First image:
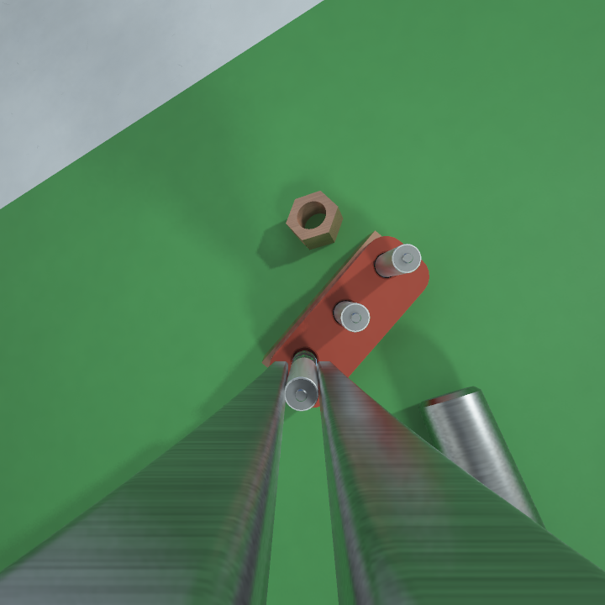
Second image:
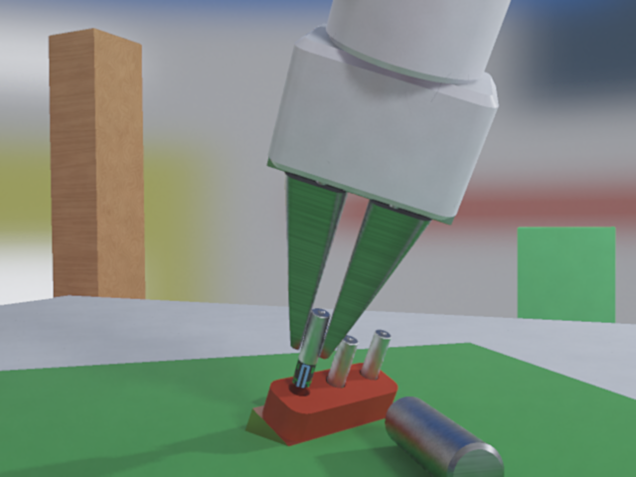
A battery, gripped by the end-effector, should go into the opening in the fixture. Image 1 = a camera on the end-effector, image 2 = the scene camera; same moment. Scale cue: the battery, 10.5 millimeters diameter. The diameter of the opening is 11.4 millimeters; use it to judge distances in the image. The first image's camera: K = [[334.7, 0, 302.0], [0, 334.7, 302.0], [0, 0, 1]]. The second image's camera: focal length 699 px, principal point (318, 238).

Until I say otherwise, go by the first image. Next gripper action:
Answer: It's lined up and straight, so guide it straight in.
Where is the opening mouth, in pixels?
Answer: (304, 360)
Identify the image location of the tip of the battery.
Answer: (304, 362)
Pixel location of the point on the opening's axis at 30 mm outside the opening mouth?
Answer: (304, 377)
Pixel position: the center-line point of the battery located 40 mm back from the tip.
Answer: (301, 390)
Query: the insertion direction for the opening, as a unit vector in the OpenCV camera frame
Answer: [0.01, -0.03, 1.00]
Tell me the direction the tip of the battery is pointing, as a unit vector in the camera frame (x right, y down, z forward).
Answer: [0.03, -0.04, 1.00]
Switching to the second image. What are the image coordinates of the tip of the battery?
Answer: (301, 382)
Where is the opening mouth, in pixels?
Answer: (299, 389)
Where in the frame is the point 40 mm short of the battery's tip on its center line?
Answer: (319, 319)
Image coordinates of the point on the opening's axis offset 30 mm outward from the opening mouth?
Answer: (313, 343)
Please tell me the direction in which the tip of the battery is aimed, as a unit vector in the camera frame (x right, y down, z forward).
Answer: [-0.24, 0.91, 0.33]
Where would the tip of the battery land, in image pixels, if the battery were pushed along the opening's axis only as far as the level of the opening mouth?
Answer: (299, 389)
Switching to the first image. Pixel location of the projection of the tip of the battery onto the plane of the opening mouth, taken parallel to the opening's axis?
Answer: (304, 360)
